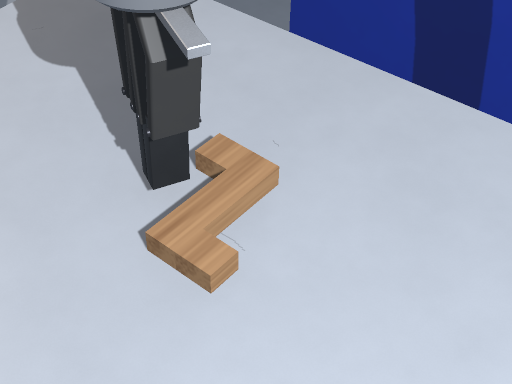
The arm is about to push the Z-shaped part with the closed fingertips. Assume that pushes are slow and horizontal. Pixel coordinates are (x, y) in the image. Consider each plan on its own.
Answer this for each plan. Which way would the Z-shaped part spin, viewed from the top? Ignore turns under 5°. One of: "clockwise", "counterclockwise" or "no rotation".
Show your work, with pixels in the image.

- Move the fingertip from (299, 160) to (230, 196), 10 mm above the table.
Center of mass: (215, 206)
Looking along the push, its line passes 1 mm left of the center of mass.
That leaves almost no lever to turn it.
Answer: no rotation

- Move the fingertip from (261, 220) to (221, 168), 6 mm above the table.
Center of mass: (215, 206)
Looking along the push, its line passes 19 mm right of the center of mass.
Pushing on the right turns it counterclockwise.
Answer: counterclockwise

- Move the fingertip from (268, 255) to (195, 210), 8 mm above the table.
Center of mass: (215, 206)
Looking along the push, its line passes 10 mm left of the center of mass.
Pushing on the left turns it clockwise.
Answer: clockwise

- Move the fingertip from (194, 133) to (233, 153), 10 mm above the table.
Center of mass: (215, 206)
Looking along the push, its line passes 41 mm left of the center of mass.
Pushing on the left turns it clockwise.
Answer: clockwise

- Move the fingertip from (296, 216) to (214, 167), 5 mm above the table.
Center of mass: (215, 206)
Looking along the push, its line passes 26 mm right of the center of mass.
Pushing on the right turns it counterclockwise.
Answer: counterclockwise

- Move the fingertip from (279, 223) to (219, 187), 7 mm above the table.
Center of mass: (215, 206)
Looking along the push, its line passes 14 mm right of the center of mass.
Pushing on the right turns it counterclockwise.
Answer: counterclockwise
